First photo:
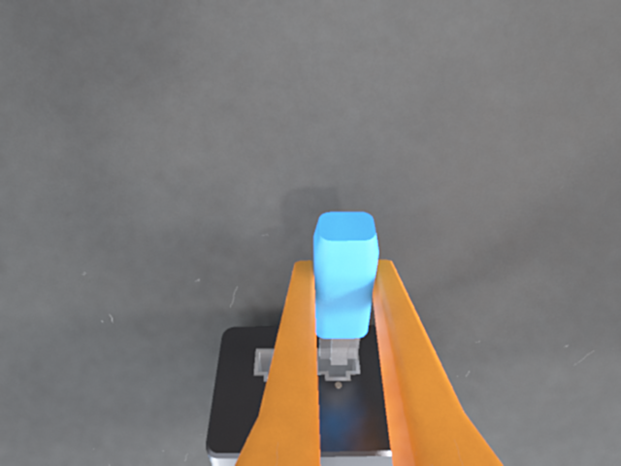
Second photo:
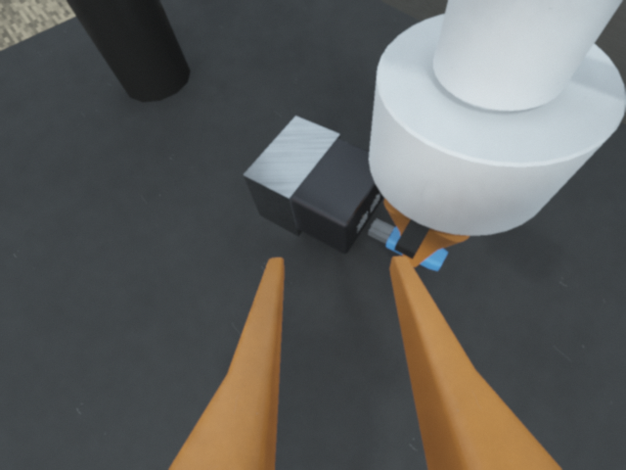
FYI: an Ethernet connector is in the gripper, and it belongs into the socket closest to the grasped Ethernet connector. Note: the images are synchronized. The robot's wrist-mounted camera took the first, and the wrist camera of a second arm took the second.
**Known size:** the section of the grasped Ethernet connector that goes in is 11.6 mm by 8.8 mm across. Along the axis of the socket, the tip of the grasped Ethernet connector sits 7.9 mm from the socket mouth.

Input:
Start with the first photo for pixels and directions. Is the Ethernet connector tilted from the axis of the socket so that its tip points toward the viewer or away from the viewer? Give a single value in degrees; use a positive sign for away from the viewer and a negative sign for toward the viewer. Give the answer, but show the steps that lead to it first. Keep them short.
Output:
Tip at [337, 350]
50 mm back along its center line: [346, 236]
If it were straight, that would be at [346, 236]
The difference has a component of 0.4 px away from the viewer
At about 2.82 px/mm, that's 0.4 / 2.82 = 0.1 mm
Its tail end leans asin(0.1 / 50) = 0° that way
Final answer: 0
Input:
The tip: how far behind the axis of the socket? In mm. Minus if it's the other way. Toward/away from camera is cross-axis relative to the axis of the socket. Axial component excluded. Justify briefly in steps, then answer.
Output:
The first photo: tip at [337, 350], socket at [336, 360]
The second photo: tip at [372, 226], socket at [362, 222]
Let g be the gap along the axis, d the offset away from the first photo's camera, and s the offset to the right in the first photo
s ≈ 0.1 mm
In the first photo it looks 3.4 mm out along the axis: 0.52 g + 0.86 d = 3.4
In the second photo it looks 7.6 mm out along the axis: 0.98 g + 0.17 d - 0.12 s = 7.6
Solving: g = 7.9 mm, d = -0.8 mm
Final answer: -0.8
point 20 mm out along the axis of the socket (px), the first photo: [339, 325]
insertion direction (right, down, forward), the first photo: [0.00, 0.73, 0.68]
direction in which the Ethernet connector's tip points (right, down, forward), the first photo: [0.00, 0.74, 0.68]
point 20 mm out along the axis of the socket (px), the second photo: [387, 234]
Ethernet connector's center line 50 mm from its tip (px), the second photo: [438, 259]
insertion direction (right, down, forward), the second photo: [-0.83, -0.45, 0.32]
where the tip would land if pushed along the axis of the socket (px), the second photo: [362, 221]
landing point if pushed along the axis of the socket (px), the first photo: [336, 363]
